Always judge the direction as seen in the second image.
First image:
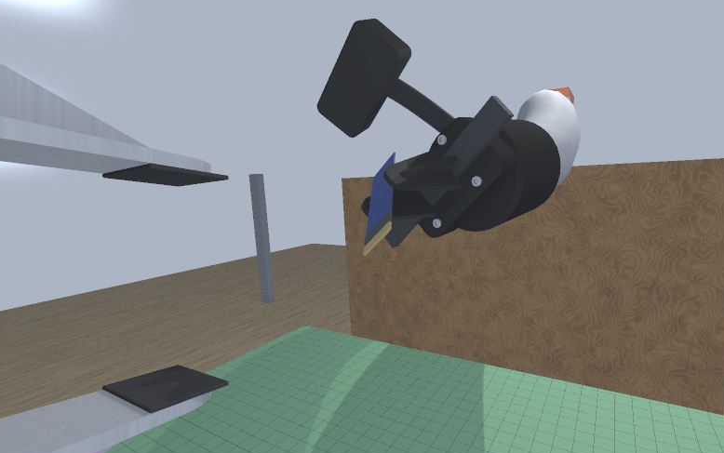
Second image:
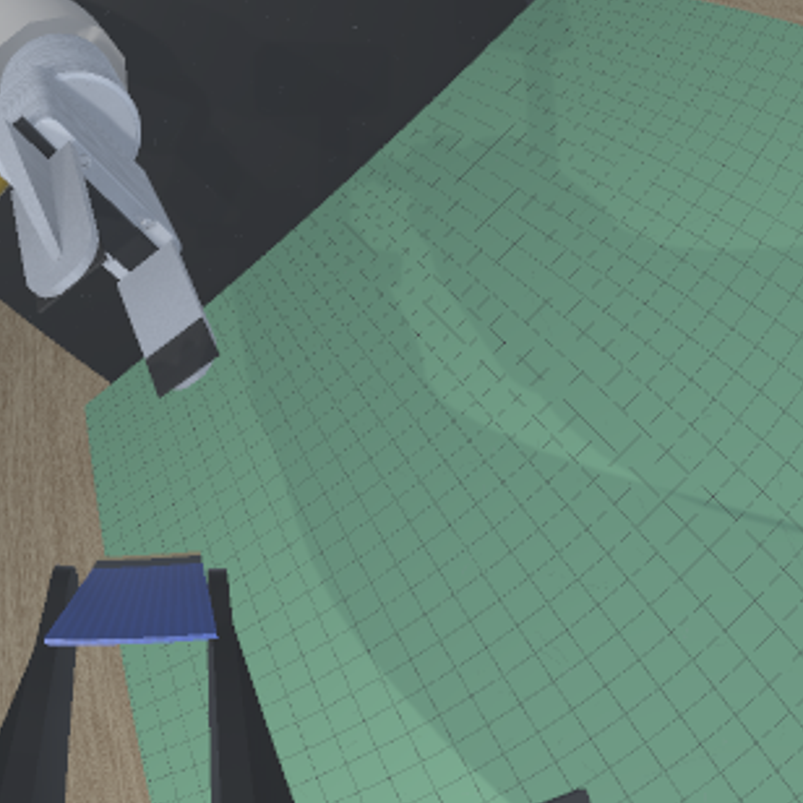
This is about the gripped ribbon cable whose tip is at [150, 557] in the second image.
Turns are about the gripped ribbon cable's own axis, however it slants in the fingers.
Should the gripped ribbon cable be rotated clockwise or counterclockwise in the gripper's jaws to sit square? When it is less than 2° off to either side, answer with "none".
Clockwise
